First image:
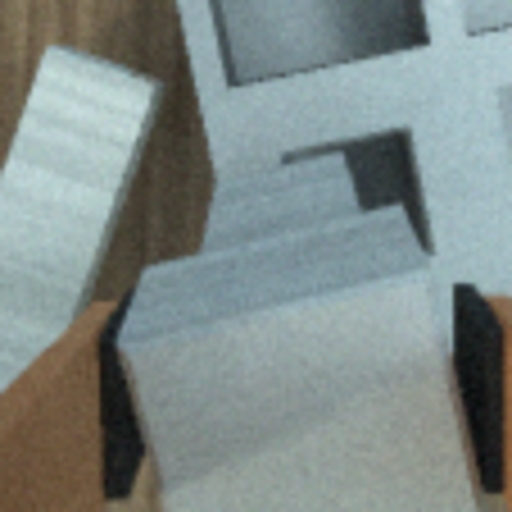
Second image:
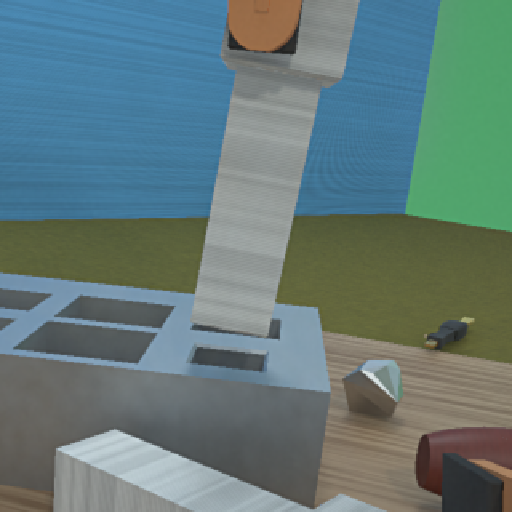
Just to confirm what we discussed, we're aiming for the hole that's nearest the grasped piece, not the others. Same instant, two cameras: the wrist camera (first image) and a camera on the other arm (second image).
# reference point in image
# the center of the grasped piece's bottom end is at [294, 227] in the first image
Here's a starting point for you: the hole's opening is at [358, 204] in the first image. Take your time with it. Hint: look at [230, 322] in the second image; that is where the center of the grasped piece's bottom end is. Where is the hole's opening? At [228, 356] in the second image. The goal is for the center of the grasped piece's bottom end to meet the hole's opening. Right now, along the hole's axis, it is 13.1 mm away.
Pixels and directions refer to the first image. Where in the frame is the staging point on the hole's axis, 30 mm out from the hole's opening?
[366, 228]

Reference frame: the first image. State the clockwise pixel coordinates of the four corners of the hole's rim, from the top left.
[286, 157], [405, 131], [429, 251], [311, 276]

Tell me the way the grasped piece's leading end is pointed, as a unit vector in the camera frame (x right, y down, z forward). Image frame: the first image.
[-0.04, -0.18, 0.98]

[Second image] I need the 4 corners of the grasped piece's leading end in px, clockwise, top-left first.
[198, 307], [264, 320], [264, 337], [192, 323]

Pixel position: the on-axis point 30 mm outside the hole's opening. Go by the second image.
[239, 255]

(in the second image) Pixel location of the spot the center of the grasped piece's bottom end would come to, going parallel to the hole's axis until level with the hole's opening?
[225, 367]

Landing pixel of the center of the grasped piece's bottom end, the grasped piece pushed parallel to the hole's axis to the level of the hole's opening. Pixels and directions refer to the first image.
[295, 216]

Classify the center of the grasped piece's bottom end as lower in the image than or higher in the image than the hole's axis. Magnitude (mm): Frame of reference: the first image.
2.1 mm lower

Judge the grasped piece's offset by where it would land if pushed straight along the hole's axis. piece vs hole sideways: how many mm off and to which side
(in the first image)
10.9 mm, left

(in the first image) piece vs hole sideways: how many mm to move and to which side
10.9 mm, right

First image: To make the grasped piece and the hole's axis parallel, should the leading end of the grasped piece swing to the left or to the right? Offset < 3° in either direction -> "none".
none

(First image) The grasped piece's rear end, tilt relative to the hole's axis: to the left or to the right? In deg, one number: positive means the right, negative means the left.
1

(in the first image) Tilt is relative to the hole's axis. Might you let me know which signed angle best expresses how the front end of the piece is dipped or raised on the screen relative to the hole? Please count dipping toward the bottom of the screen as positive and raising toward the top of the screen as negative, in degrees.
-5°

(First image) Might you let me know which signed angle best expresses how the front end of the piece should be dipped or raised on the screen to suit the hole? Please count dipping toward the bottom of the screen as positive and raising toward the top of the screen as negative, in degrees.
+5°

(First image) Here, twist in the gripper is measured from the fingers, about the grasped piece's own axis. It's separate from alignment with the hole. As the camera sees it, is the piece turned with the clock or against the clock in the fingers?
against

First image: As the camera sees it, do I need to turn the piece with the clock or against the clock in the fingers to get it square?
with

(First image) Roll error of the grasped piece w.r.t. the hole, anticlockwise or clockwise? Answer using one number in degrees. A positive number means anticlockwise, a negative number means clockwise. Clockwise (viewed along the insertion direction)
2

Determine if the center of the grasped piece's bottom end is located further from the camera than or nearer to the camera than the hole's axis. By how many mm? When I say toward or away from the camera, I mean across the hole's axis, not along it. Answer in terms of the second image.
11.1 mm nearer

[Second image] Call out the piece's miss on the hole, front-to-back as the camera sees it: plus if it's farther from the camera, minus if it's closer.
-11.1 mm
